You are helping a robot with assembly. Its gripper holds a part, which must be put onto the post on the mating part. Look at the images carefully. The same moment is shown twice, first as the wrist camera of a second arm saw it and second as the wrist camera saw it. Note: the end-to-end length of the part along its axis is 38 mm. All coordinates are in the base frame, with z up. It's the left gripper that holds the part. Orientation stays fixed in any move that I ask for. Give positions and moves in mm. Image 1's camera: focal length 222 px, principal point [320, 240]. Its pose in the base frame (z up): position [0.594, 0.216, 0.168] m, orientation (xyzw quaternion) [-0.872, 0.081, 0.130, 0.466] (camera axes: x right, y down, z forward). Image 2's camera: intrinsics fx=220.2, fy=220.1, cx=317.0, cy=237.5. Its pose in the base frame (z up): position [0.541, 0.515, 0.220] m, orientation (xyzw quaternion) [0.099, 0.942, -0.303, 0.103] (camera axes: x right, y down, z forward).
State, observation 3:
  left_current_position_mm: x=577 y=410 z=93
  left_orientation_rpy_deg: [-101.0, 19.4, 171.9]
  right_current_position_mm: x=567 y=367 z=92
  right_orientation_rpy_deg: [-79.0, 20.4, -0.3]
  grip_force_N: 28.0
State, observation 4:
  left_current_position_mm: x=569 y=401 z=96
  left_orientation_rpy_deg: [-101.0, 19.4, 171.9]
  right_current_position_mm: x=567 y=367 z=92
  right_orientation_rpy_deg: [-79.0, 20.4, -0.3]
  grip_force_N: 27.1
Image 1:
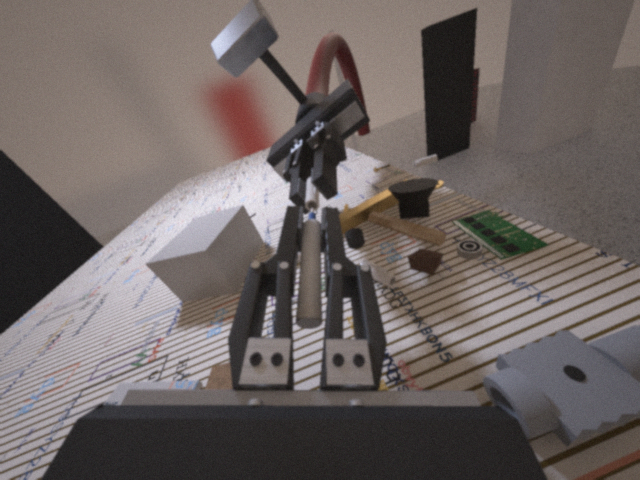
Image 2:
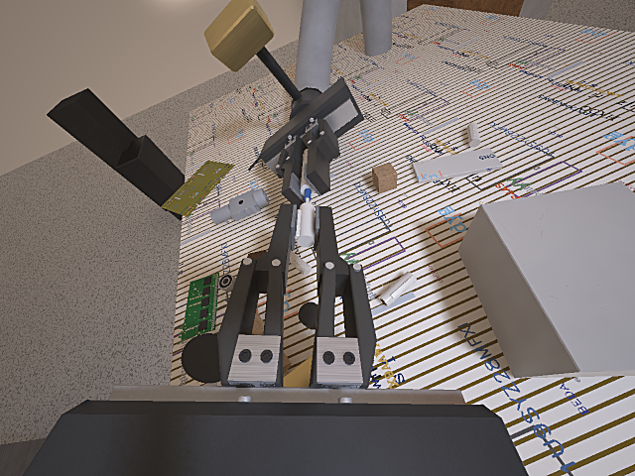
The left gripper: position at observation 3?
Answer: x=577 y=410 z=93

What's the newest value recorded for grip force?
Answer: 27.1 N
